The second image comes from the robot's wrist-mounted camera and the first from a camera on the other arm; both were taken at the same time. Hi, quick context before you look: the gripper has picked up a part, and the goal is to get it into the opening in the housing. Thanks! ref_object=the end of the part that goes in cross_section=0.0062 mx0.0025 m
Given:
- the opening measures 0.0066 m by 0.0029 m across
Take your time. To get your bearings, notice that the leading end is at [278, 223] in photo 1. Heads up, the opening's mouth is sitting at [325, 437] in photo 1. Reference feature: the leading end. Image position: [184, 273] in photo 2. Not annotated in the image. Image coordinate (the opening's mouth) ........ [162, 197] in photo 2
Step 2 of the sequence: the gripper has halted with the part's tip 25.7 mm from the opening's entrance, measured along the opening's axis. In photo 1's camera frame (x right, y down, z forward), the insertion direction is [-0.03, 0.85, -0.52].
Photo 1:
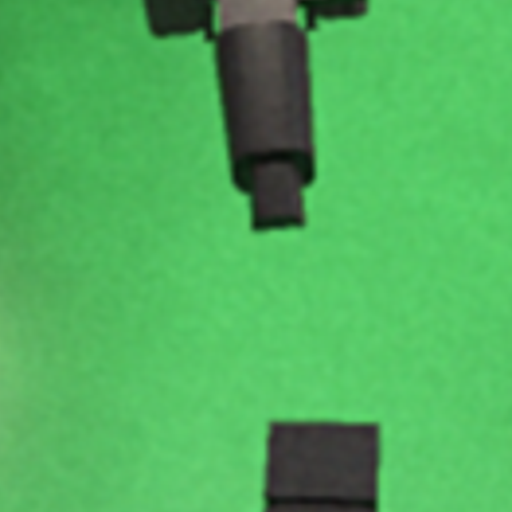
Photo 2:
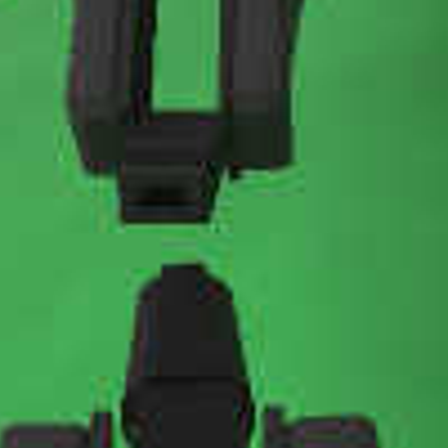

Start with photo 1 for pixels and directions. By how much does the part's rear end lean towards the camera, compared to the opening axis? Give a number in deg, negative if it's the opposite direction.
-3

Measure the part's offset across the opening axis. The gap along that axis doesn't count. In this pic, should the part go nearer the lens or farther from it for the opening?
Farther

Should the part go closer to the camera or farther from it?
Farther
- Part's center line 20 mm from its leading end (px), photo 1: [265, 95]
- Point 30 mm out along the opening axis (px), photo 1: [335, 203]
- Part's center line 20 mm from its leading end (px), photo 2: [186, 372]
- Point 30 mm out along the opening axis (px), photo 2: [121, 306]
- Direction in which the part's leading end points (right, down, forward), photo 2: [-0.04, -0.46, 0.89]
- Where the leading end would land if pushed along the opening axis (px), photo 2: [211, 183]
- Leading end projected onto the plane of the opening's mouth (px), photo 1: [263, 427]

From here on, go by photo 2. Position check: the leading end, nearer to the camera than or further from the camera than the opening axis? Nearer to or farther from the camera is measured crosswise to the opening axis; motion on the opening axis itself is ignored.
Nearer

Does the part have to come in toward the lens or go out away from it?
out

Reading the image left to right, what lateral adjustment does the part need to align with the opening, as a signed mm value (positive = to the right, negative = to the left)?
-5.1 mm

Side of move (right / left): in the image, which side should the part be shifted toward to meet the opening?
Left
